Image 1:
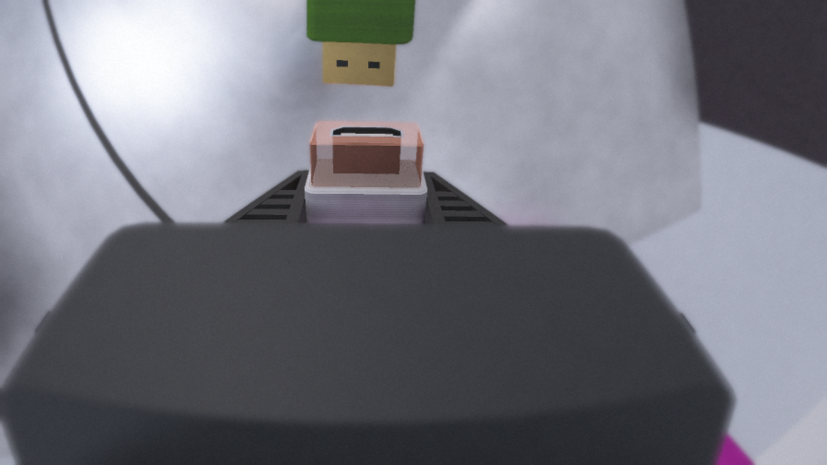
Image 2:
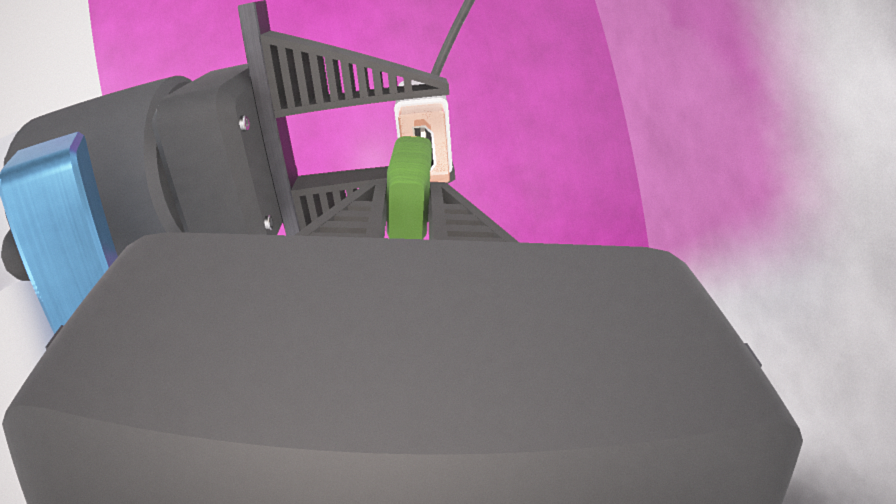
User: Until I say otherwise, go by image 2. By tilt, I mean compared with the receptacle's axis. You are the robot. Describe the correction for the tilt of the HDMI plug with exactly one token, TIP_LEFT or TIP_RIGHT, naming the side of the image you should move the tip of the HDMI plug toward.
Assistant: TIP_LEFT
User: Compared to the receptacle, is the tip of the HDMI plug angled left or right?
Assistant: Right.
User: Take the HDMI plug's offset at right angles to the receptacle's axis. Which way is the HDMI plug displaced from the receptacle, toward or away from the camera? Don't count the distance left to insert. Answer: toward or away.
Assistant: toward
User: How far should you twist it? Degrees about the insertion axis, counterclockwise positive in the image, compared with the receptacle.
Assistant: +7.9
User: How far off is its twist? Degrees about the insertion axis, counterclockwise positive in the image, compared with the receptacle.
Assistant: -7.9
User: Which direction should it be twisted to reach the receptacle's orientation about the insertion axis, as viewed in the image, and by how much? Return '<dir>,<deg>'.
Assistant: counterclockwise,7.9
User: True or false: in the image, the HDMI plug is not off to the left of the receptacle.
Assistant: False
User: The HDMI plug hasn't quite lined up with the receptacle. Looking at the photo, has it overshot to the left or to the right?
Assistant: It has overshot to the left.
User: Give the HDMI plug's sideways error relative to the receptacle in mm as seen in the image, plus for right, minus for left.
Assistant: -3.2 mm
